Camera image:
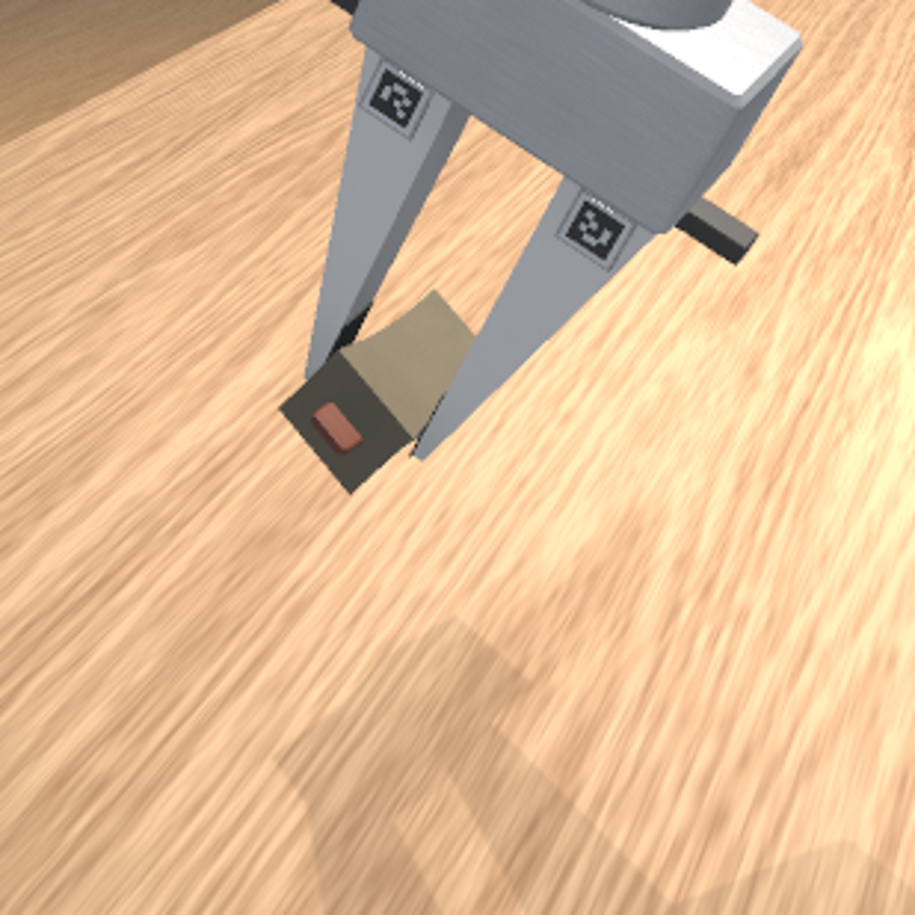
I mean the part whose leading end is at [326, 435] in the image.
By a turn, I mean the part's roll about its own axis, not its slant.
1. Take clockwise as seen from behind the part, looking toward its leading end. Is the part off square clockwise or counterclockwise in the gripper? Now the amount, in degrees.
Counterclockwise, 15°

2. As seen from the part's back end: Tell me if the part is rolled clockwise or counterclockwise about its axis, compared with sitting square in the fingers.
Counterclockwise

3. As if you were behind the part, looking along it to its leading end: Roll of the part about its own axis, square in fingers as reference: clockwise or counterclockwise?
Counterclockwise

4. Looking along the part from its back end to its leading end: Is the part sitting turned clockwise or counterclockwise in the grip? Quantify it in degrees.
Counterclockwise, 15°
